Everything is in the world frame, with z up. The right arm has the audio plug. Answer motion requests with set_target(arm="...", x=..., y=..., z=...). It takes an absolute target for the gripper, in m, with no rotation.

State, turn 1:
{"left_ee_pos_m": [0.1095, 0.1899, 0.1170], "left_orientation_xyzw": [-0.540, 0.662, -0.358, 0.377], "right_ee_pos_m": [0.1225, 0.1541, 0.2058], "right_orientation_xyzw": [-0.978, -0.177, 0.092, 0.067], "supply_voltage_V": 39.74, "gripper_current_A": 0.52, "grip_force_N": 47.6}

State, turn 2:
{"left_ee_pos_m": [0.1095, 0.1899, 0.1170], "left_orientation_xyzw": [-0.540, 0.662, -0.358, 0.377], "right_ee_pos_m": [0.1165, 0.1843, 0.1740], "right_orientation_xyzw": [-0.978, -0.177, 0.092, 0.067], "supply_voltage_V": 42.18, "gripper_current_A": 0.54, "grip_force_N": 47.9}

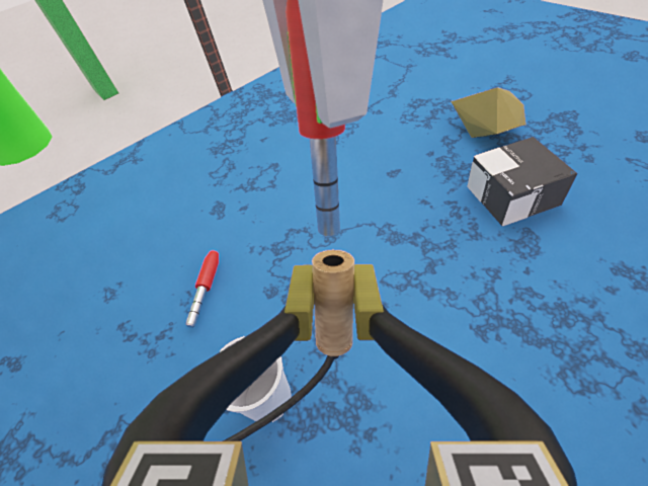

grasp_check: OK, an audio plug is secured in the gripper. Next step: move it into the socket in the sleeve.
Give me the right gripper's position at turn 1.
[0.1225, 0.1541, 0.2058]
